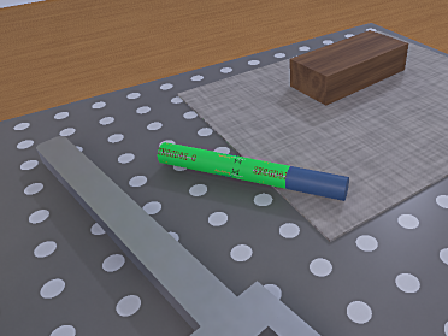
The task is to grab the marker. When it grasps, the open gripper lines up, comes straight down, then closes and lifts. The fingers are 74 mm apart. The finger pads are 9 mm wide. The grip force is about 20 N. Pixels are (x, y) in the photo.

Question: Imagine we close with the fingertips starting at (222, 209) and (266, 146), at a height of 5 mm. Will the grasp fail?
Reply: No
